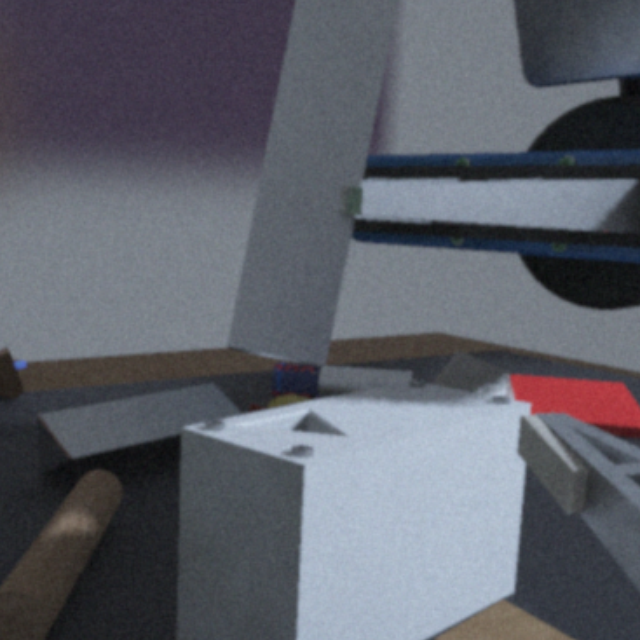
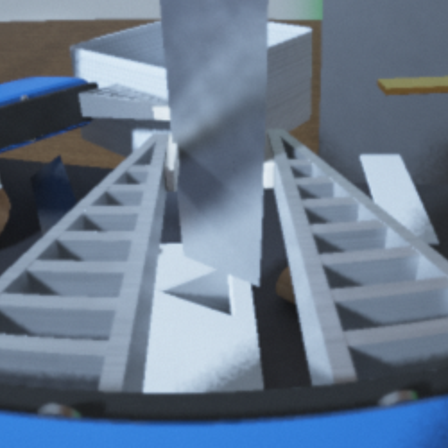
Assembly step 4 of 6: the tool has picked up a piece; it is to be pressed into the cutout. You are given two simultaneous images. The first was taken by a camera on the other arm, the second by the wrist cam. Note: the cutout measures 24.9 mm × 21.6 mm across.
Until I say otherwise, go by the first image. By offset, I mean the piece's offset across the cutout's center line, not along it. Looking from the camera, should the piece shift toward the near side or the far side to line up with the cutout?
Near side

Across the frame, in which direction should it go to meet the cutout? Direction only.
right

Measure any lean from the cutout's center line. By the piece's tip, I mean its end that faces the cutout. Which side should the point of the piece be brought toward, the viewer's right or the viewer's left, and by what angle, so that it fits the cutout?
The viewer's right, 9°

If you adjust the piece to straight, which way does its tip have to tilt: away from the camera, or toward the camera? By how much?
Away from the camera, 10 degrees

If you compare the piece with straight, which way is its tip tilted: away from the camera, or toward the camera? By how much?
Toward the camera, 10 degrees
